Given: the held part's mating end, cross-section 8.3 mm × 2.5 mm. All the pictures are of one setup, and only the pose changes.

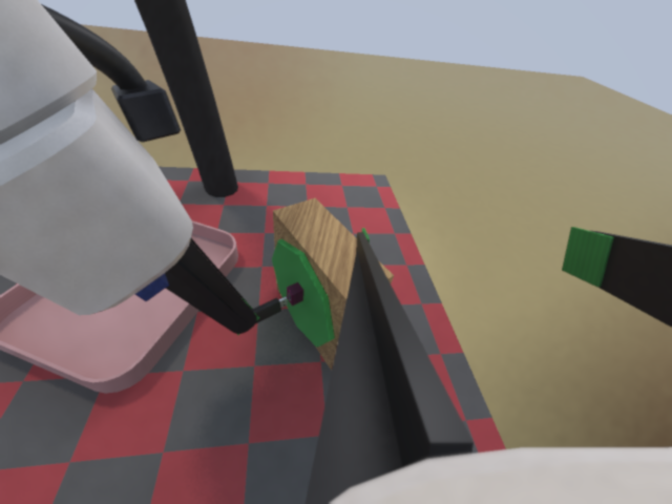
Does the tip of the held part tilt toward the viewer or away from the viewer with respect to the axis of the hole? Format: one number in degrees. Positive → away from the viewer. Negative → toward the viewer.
3
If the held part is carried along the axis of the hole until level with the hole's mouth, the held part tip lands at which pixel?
(289, 299)

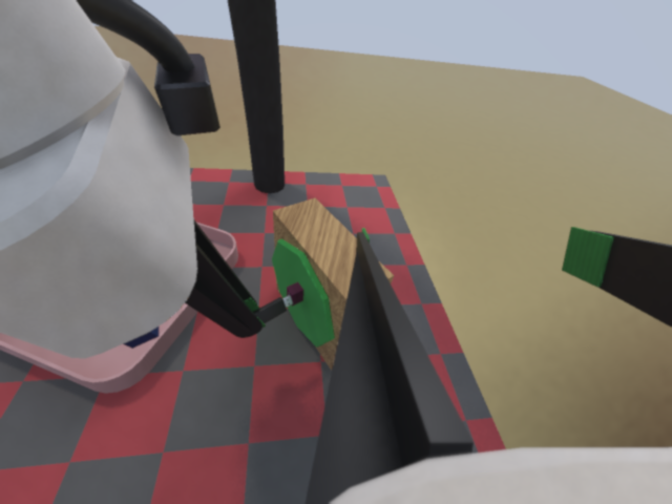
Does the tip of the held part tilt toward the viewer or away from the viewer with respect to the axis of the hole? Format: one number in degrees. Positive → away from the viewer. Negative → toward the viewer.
2
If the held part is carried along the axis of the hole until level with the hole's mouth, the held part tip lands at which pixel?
(291, 299)

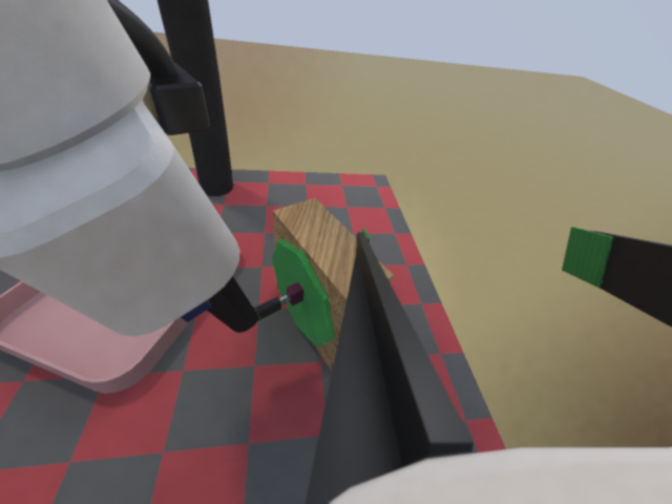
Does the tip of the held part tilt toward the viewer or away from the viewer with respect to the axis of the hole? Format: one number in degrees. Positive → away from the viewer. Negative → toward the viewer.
-3
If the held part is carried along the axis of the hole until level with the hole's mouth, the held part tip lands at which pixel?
(290, 297)

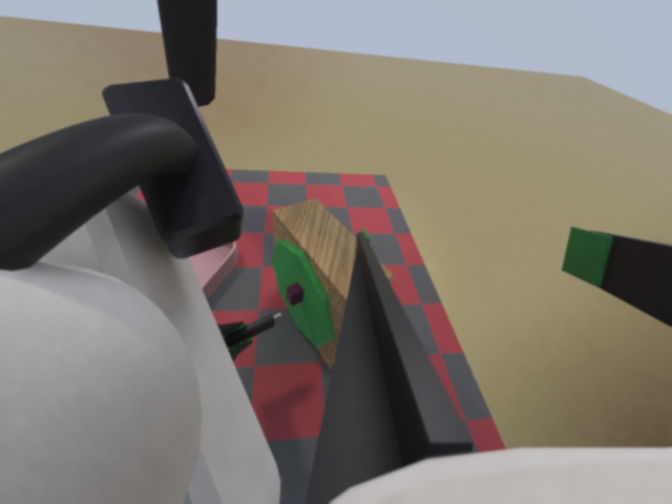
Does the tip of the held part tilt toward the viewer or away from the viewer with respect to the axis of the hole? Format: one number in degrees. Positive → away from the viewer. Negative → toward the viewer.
0
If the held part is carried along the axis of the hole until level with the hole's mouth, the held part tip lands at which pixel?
(295, 309)

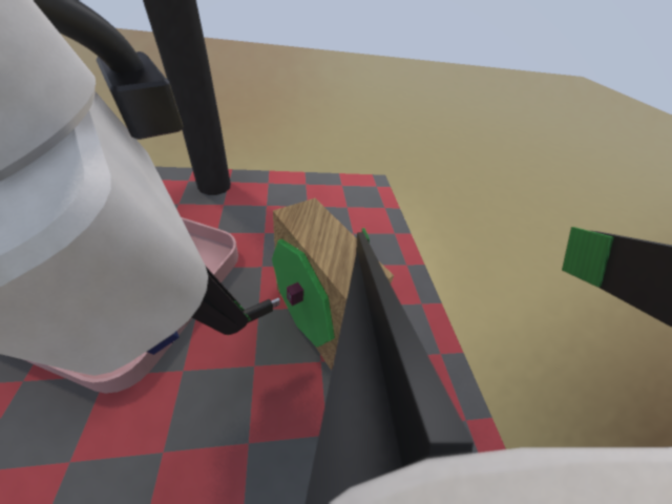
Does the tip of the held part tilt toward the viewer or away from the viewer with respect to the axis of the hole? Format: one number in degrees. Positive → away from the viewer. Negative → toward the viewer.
0
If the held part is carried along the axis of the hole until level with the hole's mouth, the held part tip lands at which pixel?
(289, 296)

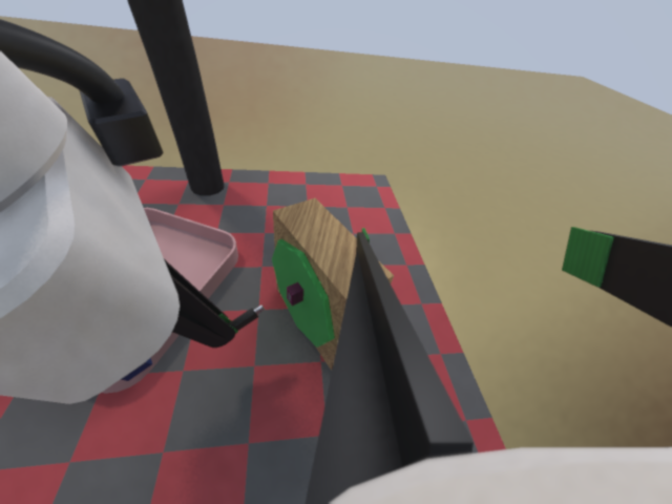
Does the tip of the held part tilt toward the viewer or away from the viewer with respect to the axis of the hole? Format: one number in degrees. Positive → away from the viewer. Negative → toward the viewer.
-14
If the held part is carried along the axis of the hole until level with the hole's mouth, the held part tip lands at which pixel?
(287, 296)

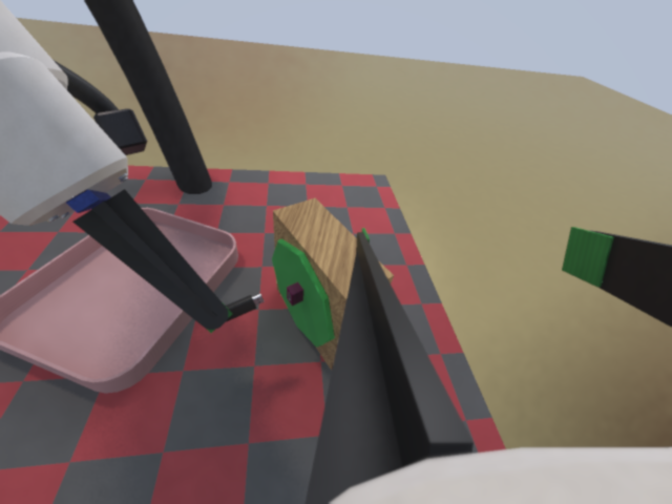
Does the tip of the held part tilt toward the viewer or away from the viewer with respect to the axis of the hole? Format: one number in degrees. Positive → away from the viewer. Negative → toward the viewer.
-14
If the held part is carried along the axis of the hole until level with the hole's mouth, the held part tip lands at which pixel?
(285, 287)

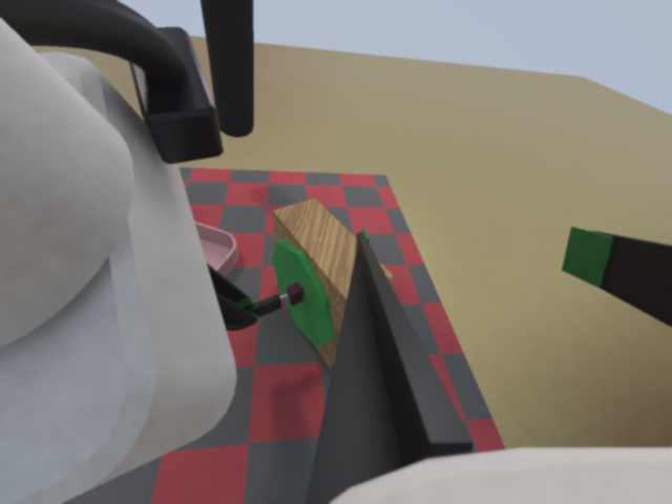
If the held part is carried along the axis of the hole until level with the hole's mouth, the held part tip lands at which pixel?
(290, 296)
